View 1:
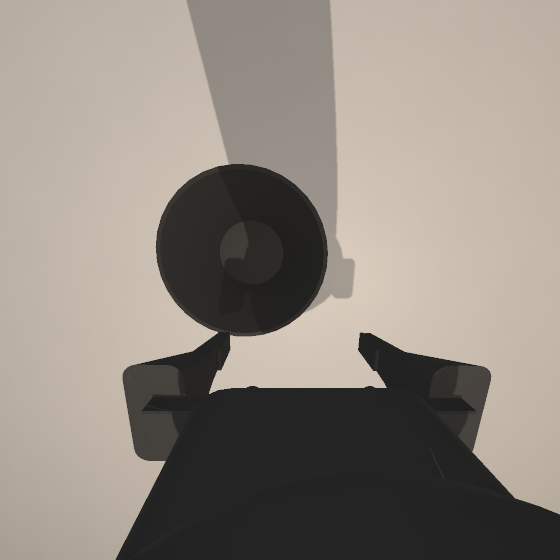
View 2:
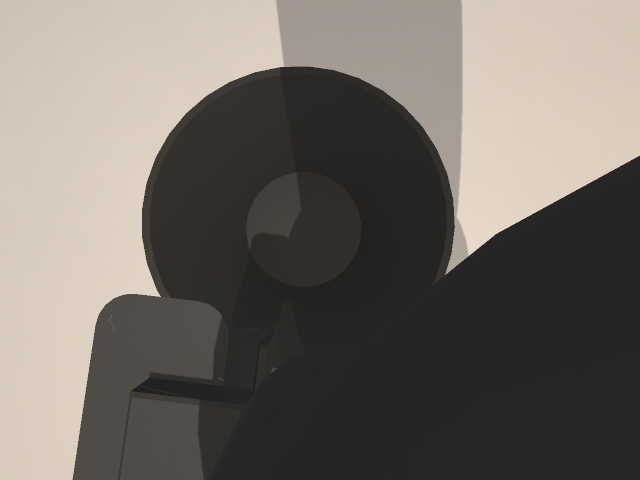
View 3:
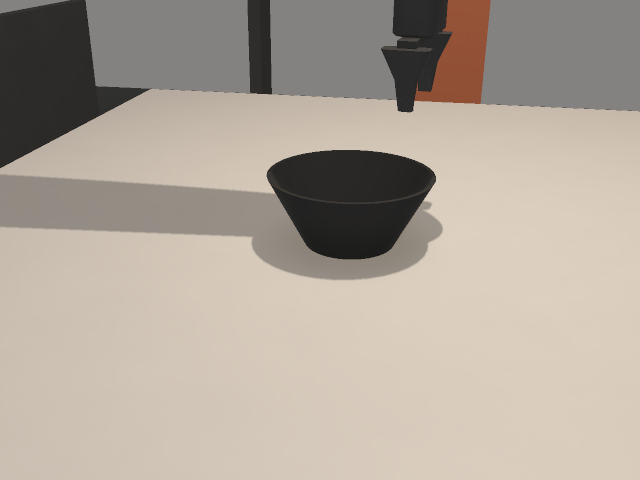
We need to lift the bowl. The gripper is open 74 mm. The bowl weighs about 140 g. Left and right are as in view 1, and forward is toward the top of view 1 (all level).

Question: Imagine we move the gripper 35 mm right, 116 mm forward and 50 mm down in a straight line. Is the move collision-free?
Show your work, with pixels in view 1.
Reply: Path of the gripper's tip: [294, 340] to [340, 155]
Height above the table: 117 mm to 67 mm
Nothing is in the way.
Answer: Yes
